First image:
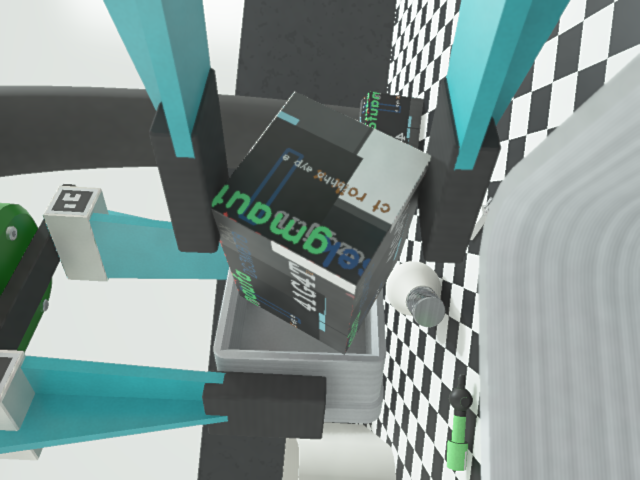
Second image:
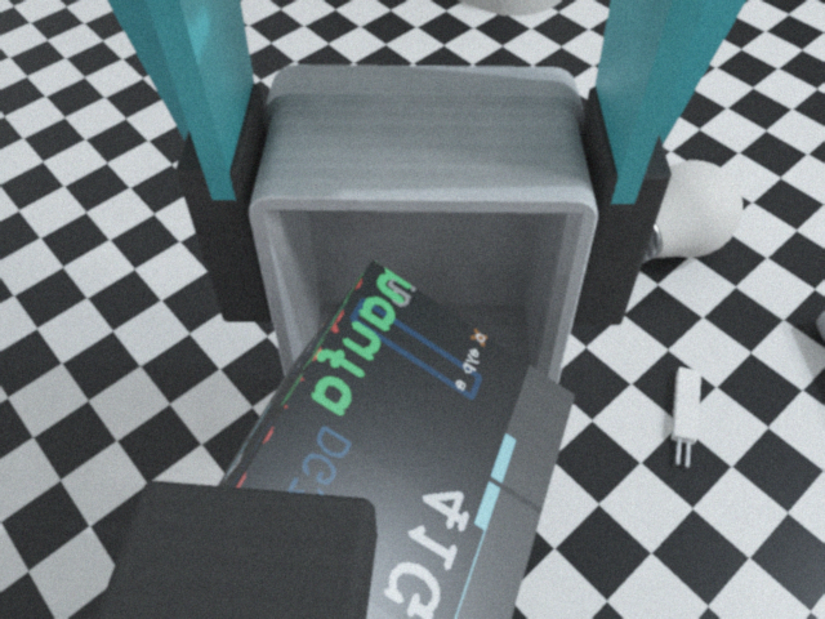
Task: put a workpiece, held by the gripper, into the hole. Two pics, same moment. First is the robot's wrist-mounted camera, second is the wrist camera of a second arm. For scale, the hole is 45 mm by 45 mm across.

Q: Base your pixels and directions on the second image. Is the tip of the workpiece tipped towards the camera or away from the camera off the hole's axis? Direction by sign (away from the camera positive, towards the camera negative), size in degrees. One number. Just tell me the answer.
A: 0
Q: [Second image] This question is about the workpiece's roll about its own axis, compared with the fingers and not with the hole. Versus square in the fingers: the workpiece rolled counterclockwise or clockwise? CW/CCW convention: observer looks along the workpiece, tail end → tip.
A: Clockwise
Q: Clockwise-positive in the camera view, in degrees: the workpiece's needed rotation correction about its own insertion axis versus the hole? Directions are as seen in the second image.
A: -28°
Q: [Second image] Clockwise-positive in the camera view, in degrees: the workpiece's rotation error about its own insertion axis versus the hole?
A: 28°
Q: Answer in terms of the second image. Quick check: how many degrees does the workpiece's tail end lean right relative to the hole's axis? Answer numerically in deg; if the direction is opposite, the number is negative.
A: -20
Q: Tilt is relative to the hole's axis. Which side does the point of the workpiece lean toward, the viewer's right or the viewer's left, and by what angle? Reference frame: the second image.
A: The viewer's right, 20°
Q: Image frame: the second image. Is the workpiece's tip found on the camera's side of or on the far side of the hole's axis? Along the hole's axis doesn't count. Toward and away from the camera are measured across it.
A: Far side
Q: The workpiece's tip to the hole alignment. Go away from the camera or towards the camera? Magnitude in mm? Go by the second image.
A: 5.9 mm towards
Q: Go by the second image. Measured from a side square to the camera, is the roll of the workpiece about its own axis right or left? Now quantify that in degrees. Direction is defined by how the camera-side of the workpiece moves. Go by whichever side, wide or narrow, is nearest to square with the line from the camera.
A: 14° right
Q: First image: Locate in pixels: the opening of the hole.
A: (303, 292)
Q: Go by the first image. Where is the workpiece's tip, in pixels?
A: (321, 275)
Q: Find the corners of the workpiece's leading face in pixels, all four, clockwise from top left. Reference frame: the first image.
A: (301, 204), (400, 256), (344, 355), (239, 295)
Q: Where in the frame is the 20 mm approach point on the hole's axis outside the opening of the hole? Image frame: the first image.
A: (303, 251)
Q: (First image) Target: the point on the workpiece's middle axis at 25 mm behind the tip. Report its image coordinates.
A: (322, 243)
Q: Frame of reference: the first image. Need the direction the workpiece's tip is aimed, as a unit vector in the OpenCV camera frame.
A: [-0.01, 0.43, 0.90]
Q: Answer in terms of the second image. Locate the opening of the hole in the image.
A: (422, 316)
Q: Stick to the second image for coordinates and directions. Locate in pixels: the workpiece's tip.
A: (421, 377)
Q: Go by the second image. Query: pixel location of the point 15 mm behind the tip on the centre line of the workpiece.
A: (388, 447)
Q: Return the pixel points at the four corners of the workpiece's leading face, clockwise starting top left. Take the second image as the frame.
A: (373, 259), (575, 394), (458, 467), (293, 362)
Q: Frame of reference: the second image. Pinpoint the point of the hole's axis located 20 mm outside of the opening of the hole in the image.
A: (421, 411)
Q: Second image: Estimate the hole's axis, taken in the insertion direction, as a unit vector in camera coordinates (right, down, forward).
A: [0.01, -0.74, 0.67]
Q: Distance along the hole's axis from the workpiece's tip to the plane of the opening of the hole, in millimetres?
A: 9.0 mm
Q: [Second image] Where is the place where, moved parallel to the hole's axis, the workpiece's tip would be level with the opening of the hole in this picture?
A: (421, 337)
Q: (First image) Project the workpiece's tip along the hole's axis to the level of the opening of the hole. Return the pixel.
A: (321, 293)
